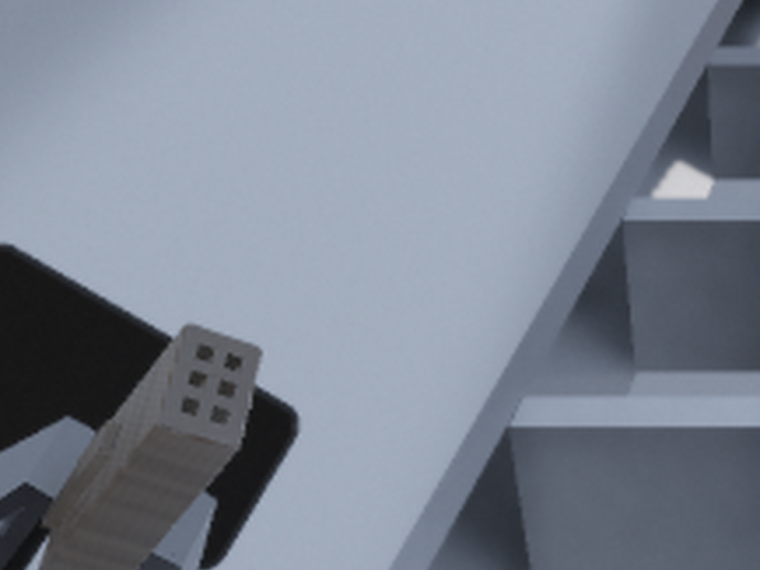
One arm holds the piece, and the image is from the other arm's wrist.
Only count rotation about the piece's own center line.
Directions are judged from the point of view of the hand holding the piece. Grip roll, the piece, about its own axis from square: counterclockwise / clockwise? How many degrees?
clockwise, 13 degrees
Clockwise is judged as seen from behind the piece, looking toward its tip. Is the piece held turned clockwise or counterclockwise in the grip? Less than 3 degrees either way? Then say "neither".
clockwise
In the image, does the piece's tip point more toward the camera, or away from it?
toward
